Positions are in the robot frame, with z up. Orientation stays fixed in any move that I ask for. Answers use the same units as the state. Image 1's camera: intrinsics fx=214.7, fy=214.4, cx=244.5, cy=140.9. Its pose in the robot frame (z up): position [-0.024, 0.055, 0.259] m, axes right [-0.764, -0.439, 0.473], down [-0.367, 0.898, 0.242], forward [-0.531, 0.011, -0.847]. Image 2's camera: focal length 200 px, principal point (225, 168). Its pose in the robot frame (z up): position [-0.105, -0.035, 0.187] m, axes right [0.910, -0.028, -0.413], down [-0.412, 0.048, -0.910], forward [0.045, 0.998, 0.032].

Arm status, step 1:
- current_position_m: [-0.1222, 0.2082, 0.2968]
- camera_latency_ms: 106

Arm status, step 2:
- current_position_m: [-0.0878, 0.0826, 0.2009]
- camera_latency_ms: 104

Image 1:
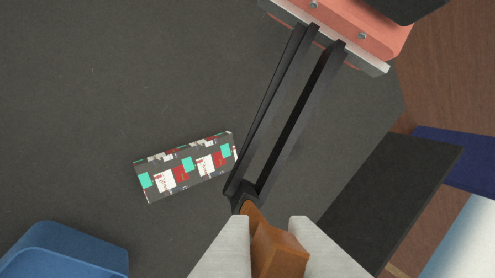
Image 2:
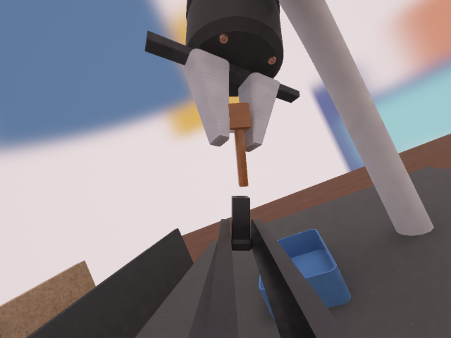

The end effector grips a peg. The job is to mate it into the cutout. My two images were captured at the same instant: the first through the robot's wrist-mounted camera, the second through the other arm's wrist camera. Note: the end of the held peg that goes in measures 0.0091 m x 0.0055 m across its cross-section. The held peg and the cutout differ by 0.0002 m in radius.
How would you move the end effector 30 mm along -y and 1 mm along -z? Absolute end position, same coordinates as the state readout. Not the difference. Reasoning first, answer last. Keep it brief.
Now at [-0.0878, 0.0826, 0.2009]
Move by [0.0000, -0.0300, -0.0010]
x: -0.0878 + 0.0000 = -0.0878
y: 0.0826 - 0.0300 = 0.0526
z: 0.2009 - 0.0010 = 0.1999
Final answer: [-0.0878, 0.0526, 0.1999]
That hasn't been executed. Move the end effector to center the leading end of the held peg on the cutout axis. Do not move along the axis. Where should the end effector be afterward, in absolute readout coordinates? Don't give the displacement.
[-0.0894, 0.0844, 0.2016]
